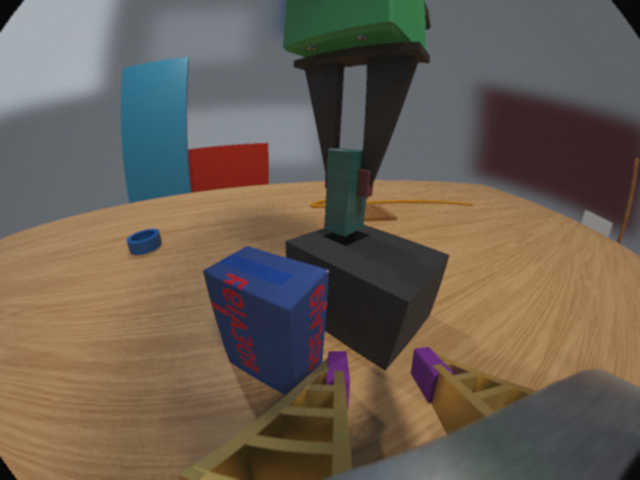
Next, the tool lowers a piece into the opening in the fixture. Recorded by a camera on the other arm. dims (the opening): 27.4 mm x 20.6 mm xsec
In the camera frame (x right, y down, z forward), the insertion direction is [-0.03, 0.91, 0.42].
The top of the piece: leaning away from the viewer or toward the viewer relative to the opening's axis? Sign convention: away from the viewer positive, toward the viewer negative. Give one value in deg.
-0.5
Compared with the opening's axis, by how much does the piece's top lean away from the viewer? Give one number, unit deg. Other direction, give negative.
-0.5
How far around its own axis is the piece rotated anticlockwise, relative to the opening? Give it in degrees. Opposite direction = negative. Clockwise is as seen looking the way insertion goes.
+4.8
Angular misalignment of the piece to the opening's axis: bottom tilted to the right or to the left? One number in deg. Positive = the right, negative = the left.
-0.7
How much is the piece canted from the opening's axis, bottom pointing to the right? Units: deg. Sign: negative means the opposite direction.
-0.7
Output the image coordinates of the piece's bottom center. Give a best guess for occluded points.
[344, 229]
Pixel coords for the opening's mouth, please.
[346, 235]
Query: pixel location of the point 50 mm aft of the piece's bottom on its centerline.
[350, 154]
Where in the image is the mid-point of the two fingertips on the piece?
[347, 191]
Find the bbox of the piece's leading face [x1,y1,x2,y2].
[325, 222, 361, 236]
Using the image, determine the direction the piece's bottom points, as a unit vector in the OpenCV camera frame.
[-0.04, 0.90, 0.43]
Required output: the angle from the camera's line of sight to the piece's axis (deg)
68.5°
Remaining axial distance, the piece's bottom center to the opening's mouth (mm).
4.1 mm
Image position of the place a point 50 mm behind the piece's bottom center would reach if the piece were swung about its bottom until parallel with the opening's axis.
[349, 154]
